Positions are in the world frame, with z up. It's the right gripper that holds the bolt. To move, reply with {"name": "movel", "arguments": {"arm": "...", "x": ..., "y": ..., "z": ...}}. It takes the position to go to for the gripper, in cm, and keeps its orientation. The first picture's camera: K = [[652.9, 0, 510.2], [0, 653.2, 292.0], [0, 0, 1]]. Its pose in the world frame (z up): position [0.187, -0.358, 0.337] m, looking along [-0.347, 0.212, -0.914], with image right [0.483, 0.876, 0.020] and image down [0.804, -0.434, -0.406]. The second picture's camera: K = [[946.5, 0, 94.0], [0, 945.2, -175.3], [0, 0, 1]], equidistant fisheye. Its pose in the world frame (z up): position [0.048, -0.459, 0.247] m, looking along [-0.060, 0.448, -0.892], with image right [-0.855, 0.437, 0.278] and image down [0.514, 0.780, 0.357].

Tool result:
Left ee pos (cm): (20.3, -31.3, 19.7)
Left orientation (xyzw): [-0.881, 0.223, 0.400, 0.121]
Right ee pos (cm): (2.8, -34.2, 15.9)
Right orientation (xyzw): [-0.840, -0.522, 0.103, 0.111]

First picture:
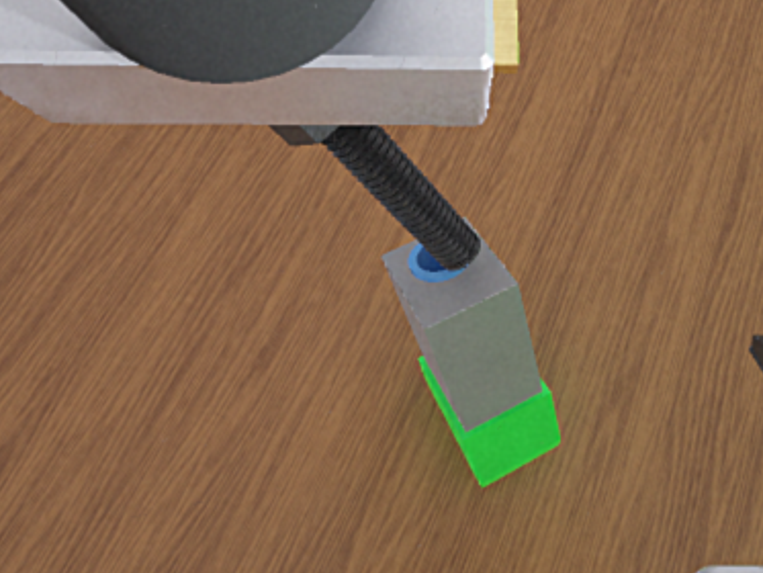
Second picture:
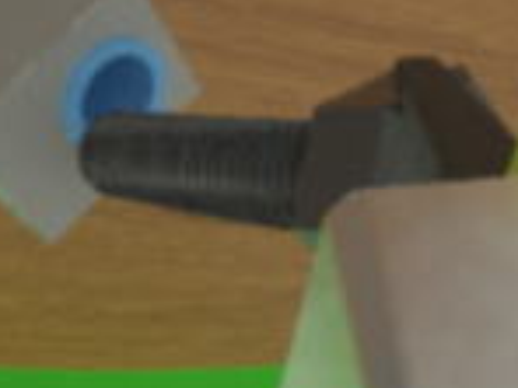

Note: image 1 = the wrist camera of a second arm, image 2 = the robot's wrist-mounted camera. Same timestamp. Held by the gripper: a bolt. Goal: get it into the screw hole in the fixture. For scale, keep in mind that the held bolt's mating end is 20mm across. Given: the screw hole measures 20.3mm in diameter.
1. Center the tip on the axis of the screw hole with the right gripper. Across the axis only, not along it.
{"name": "movel", "arguments": {"arm": "right", "x": 1.9, "y": -35.0, "z": 15.5}}
